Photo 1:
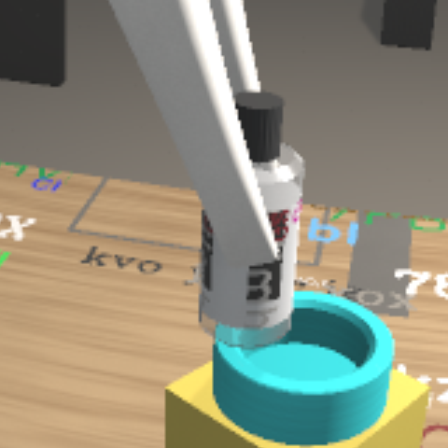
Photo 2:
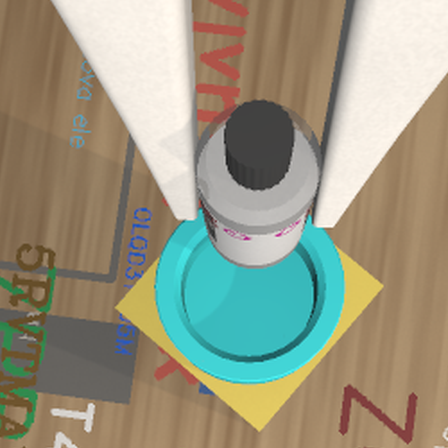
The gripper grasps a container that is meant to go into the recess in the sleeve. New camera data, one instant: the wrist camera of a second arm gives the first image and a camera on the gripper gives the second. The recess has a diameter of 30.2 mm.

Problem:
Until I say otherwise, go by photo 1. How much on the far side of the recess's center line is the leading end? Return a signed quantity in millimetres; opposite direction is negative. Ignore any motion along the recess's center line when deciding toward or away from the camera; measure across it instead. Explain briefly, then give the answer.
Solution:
Leading end at [244, 326], recess at [304, 337]
Gap along the axis ≈ 1.3 mm
Pushed straight in, it lands at [244, 331]
Its miss has a component of 1.8 px away from the camera
Scale that way ≈ 2.46 px/mm
Offset = 1.8 / 2.46 = 0.7 mm
Answer: 0.7
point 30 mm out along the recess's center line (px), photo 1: [313, 224]
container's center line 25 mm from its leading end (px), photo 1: [249, 233]
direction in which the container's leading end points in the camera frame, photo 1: [-0.09, 0.96, 0.26]
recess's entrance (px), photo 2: [249, 286]
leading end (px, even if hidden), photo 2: [254, 222]
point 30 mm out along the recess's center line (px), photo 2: [250, 260]
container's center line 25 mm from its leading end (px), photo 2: [256, 191]
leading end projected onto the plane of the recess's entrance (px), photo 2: [254, 224]
